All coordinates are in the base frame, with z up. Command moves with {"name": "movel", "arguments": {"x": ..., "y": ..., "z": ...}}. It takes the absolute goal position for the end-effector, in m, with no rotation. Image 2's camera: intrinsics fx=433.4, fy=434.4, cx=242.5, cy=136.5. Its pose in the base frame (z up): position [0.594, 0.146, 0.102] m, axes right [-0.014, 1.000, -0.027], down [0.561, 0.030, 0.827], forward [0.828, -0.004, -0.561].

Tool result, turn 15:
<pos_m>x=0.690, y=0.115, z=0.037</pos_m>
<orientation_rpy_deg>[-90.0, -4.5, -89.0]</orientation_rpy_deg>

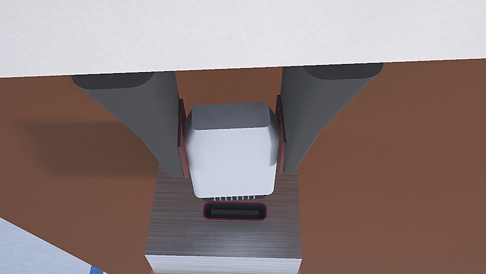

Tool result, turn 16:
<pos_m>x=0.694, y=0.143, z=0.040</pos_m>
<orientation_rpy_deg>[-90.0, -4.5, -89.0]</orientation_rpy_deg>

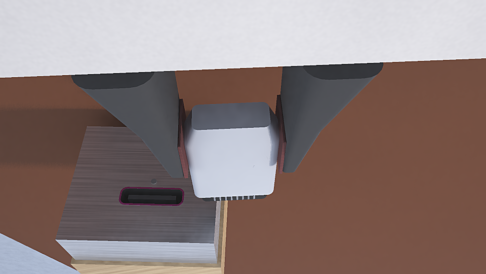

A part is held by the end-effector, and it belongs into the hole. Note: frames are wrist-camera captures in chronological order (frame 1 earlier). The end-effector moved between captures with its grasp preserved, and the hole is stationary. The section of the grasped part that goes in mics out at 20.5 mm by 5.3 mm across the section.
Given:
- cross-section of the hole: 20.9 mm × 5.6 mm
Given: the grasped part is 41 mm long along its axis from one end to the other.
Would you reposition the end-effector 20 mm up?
{"name": "movel", "arguments": {"x": 0.694, "y": 0.143, "z": 0.060}}
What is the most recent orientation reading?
[-90.0, -4.5, -89.0]
